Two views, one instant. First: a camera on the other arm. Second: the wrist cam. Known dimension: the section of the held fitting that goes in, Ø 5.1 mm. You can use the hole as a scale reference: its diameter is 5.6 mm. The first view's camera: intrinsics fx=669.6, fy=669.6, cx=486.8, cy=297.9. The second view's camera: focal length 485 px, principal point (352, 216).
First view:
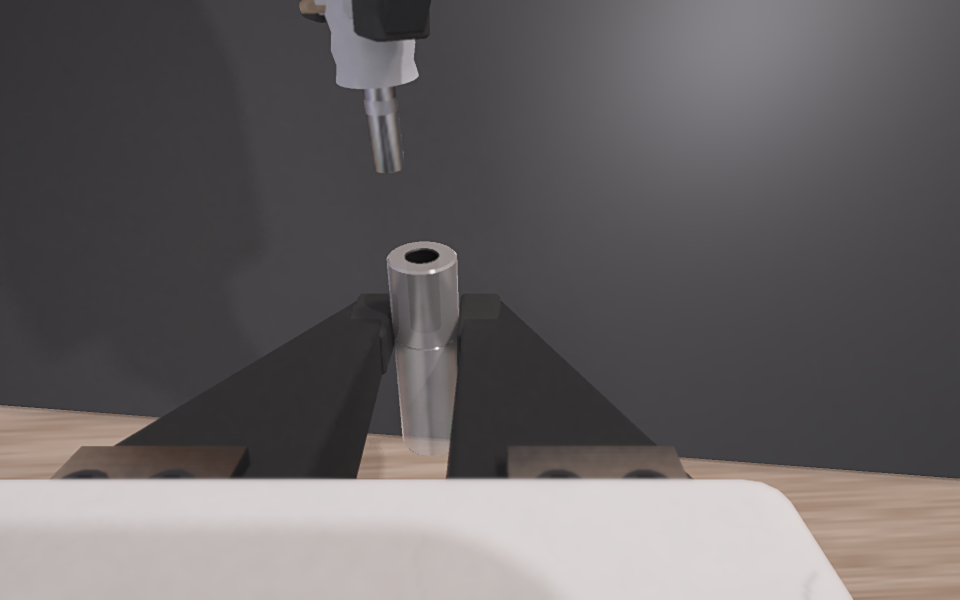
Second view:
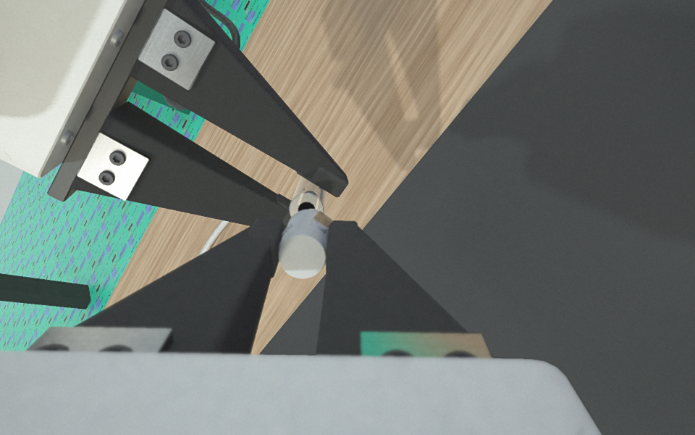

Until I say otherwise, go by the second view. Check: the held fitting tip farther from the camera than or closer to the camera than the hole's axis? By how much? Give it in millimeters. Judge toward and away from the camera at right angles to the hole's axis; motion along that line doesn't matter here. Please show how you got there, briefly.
The second view: tip at (312, 216), hole at (306, 210)
The first view: tip at (389, 167), hole at (421, 255)
Let g be the gap along the axis, d the offset away from the second view's camera, and s the offset to the right in the second view
s ≈ 2.3 mm
In the second view it looks 1.4 mm out along the axis: 0.33 g + 0.94 d - 0.02 s = 1.4
In the first view it looks 14.5 mm out along the axis: 0.89 g + 0.11 d + 0.43 s = 14.5
Solving: g = 15.7 mm, d = -4.0 mm
Answer: 4.0 mm closer
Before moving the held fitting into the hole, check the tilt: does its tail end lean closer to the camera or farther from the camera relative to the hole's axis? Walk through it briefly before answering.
If it were straight, the held fitting would be seen about 20° from end-on
It's seen about 17° from end-on
Its tail end leans 20 - 17 = 3° closer to the camera, so its tip points farther from the camera
Answer: Closer
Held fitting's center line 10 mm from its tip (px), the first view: (381, 106)
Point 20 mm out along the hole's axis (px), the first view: (414, 142)
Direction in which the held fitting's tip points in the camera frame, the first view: [0.05, 0.85, 0.53]
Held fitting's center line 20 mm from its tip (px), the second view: (307, 236)
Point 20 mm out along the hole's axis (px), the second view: (301, 230)
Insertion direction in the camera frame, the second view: [0.00, -0.33, 0.94]
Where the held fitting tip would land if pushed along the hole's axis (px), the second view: (315, 201)
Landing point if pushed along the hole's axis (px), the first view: (396, 253)
